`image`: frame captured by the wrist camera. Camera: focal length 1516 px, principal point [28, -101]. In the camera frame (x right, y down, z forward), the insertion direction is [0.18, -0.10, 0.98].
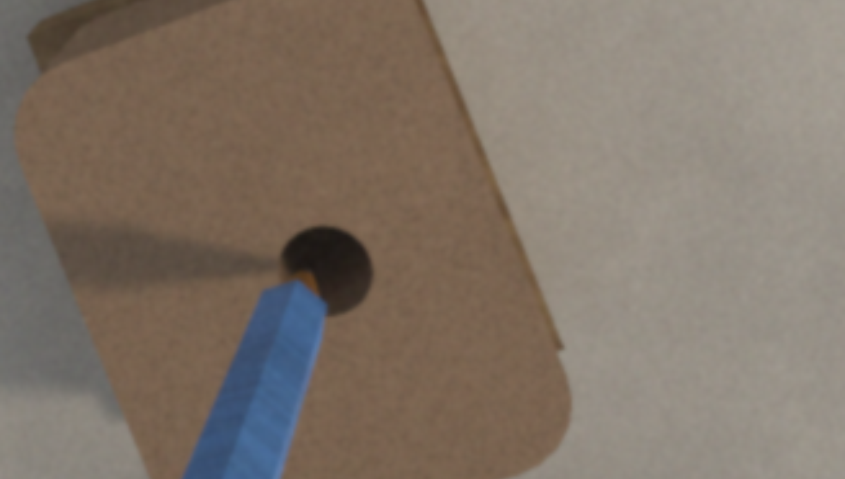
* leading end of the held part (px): [307, 271]
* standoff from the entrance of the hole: 1.6 mm
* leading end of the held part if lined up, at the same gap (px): [325, 275]
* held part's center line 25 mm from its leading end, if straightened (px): [307, 338]
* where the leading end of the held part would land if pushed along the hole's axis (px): [307, 267]

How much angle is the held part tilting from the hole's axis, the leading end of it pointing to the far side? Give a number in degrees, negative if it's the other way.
0

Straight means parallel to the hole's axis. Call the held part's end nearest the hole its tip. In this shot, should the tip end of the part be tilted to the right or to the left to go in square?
It should be tilted to the left.

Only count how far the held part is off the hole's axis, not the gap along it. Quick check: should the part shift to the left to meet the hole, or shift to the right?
It should shift to the right.

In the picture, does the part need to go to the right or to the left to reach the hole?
It needs to go to the right.

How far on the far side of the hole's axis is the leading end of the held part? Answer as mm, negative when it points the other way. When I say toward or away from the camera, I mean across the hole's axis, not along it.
-0.5
